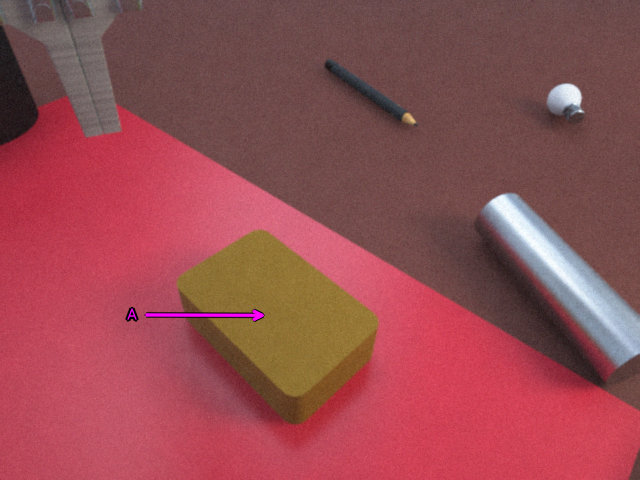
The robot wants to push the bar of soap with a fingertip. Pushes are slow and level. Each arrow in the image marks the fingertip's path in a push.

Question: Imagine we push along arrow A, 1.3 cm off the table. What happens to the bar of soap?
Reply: It slides, and turns clockwise by about 20° (seen from above).
